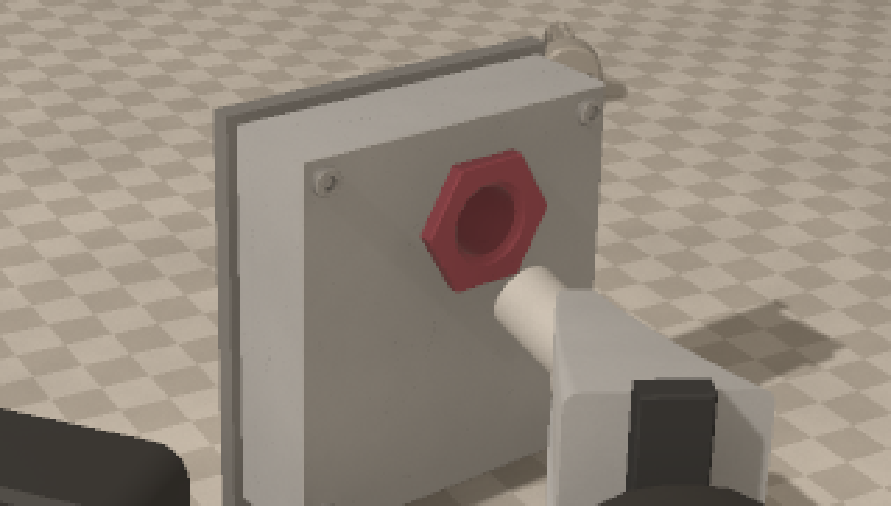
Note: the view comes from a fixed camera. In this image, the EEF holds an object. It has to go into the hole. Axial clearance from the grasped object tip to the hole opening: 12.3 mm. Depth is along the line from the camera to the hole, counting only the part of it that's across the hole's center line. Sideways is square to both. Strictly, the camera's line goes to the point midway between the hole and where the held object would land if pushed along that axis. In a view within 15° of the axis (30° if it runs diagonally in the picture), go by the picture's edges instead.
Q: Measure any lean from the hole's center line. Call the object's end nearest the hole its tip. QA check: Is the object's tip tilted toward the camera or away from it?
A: The tip is tilted 9° toward the camera.
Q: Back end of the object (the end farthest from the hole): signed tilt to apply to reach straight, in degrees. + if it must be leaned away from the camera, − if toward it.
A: -9°
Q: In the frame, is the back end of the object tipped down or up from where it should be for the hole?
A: down
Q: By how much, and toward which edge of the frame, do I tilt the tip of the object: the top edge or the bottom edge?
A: 13° toward the bottom edge
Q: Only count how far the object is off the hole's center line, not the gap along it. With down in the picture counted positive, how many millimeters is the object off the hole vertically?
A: 10.3 mm
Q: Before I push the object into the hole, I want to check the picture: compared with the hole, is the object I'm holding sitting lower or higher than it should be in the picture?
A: lower
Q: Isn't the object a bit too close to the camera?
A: No
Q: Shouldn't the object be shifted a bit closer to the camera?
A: Yes
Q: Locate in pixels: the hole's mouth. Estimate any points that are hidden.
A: (490, 223)
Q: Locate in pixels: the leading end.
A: (523, 295)
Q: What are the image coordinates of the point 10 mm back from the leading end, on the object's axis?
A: (551, 323)
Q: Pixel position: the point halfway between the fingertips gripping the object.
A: (571, 345)
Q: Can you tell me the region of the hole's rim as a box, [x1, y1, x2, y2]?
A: [461, 188, 519, 258]
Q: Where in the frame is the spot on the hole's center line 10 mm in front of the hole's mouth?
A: (519, 239)
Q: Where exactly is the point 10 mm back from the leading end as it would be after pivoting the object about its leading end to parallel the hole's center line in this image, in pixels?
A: (553, 312)
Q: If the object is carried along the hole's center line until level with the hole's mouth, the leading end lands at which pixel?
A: (488, 275)
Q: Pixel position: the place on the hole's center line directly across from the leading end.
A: (526, 242)
